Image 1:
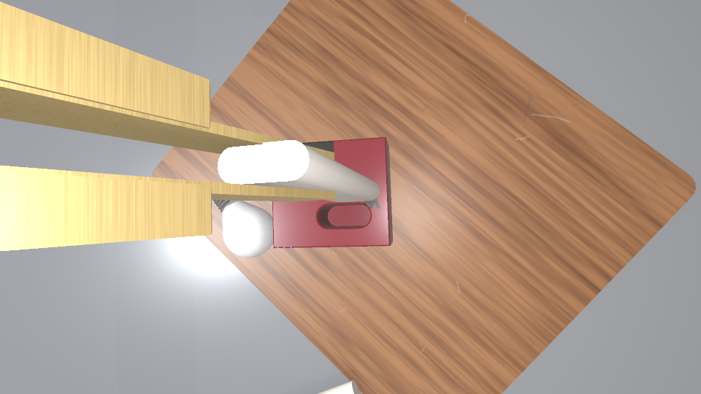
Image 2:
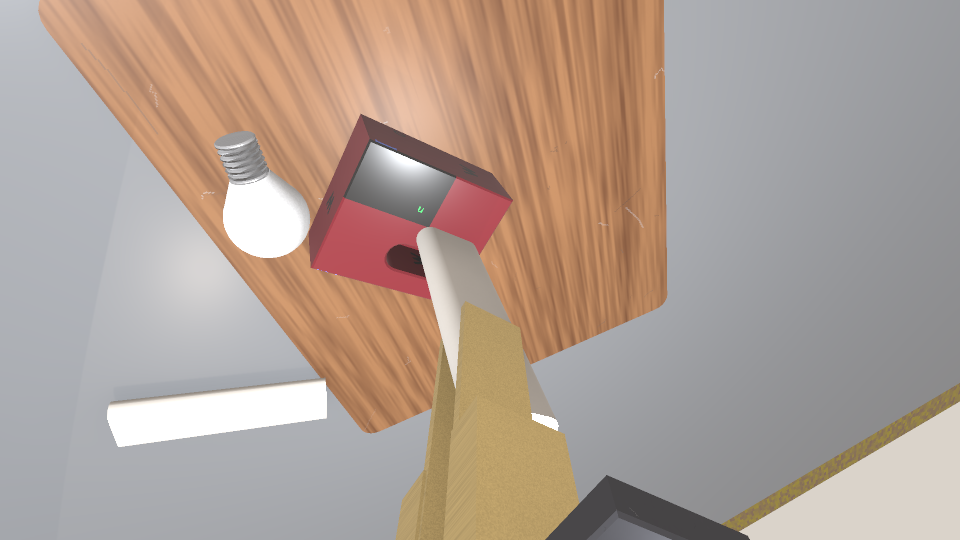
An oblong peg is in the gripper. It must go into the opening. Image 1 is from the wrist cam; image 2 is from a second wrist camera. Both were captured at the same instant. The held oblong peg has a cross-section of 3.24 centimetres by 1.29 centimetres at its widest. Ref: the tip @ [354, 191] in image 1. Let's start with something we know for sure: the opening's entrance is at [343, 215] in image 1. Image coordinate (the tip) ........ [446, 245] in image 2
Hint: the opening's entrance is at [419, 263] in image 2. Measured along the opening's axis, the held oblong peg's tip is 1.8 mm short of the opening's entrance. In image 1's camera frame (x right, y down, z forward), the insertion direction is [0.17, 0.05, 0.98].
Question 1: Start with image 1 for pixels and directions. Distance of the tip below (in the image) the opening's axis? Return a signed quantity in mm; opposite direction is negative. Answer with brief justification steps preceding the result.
Tip at [354, 191], opening at [343, 215]
Gap along the axis ≈ 1.8 mm
Pushed straight in, it lands at [354, 191]
Its miss has a component of 24.3 px up in the image
Scale that way ≈ 1.57 px/mm
Offset = 24.3 / 1.57 = 15.5 mm
Answer: -15.5
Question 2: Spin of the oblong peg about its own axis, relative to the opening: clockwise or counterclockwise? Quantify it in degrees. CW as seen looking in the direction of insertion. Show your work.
Across its tip, its midline runs from [353, 181] to [354, 201]
Matched to the opening, that would run from [353, 181] to [354, 201]
So it's rolled about 0°
Answer: 0°
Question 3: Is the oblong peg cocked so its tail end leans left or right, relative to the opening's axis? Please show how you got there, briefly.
Tip at [354, 191]
50 mm back along its center line: [328, 183]
If it were straight, that would be at [338, 185]
The difference has a component of 10.0 px left
At about 1.98 px/mm, that's 10.0 / 1.98 = 5.1 mm
Its tail end leans asin(5.1 / 50) = 6° that way, so its tip points right
Answer: Left
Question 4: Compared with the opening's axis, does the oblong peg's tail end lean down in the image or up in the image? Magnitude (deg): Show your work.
Tip at [354, 191]
50 mm back along its center line: [328, 183]
If it were straight, that would be at [338, 185]
The difference has a component of 2.0 px up in the image
At about 2.02 px/mm, that's 2.0 / 2.02 = 1.0 mm
Its tail end leans asin(1.0 / 50) = 1° that way, so its tip points down in the image
Answer: 1° up
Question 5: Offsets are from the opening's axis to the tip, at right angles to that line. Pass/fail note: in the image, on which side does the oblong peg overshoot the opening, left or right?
Right
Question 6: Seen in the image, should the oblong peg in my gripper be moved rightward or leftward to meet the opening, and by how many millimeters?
Leftward, 7.2 mm
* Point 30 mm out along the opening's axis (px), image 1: [333, 216]
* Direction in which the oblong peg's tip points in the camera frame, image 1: [0.27, 0.06, 0.96]
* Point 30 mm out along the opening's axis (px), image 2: [432, 299]
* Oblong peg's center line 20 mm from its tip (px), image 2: [454, 265]
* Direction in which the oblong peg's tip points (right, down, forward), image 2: [-0.23, -0.52, 0.82]
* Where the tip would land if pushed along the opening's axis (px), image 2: [446, 243]
